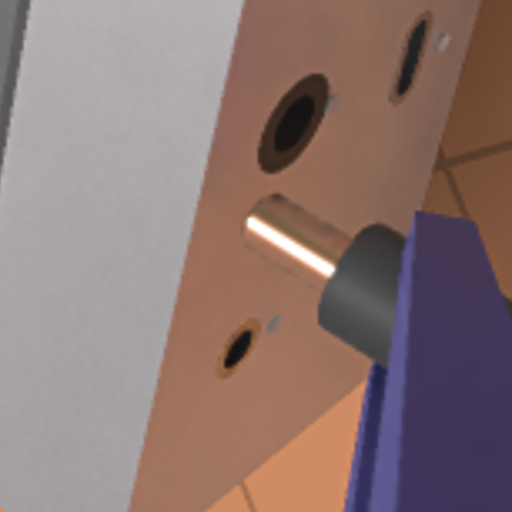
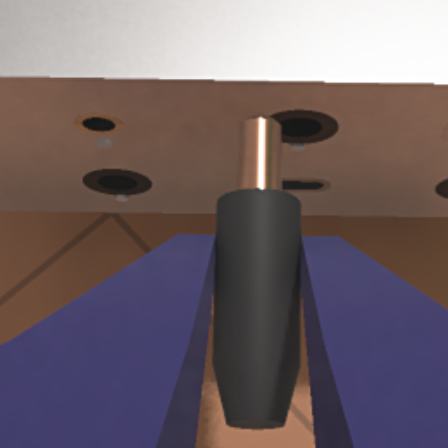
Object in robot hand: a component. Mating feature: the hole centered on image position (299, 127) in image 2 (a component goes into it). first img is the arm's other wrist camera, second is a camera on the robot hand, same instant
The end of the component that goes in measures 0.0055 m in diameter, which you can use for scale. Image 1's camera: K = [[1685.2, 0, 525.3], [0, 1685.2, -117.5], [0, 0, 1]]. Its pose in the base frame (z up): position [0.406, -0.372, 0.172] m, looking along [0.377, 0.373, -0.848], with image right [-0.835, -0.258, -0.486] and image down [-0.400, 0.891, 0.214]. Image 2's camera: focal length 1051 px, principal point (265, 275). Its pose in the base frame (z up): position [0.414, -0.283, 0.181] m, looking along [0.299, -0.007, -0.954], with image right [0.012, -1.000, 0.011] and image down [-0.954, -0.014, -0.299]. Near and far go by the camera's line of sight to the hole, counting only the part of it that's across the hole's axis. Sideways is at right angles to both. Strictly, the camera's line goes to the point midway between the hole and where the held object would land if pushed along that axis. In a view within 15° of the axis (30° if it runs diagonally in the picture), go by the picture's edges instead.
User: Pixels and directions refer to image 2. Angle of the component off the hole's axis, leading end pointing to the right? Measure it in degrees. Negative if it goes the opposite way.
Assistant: 0
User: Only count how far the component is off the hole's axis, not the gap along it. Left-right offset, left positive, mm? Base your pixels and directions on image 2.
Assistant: 5.1 mm
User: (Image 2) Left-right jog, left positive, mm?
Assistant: -5.1 mm
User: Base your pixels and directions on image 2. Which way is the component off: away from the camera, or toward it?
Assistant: toward
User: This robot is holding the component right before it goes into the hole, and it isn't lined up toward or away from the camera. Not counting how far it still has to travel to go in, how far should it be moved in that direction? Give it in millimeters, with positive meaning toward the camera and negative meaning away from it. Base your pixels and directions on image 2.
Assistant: -7.8 mm
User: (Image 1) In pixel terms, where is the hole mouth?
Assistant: (294, 123)
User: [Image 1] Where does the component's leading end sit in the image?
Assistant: (256, 216)
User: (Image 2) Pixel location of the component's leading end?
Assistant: (260, 122)
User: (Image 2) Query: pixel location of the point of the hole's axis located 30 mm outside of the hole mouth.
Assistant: (299, 347)
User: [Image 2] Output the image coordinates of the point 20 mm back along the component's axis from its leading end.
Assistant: (257, 274)
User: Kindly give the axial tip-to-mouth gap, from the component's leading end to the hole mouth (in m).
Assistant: 0.0030
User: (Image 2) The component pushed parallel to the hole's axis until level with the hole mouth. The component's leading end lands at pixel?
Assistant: (260, 100)
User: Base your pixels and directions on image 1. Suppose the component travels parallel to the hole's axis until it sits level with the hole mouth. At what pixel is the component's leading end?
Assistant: (231, 200)
